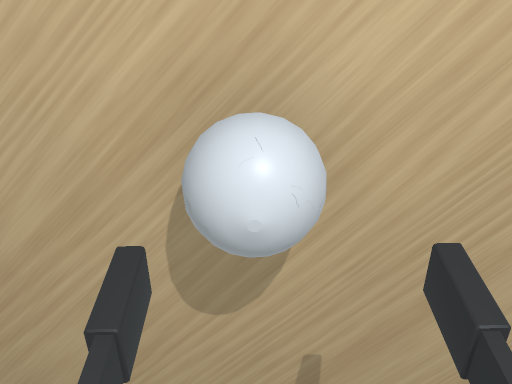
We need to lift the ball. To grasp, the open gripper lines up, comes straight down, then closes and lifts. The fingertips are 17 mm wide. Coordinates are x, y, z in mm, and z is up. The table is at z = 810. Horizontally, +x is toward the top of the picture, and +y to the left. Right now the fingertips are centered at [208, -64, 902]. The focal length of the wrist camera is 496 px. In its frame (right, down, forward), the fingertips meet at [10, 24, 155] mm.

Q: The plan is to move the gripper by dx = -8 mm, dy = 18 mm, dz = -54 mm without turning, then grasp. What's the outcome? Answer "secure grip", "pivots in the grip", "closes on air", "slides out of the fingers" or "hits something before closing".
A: secure grip

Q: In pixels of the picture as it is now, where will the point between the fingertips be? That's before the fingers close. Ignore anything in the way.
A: [236, 200]
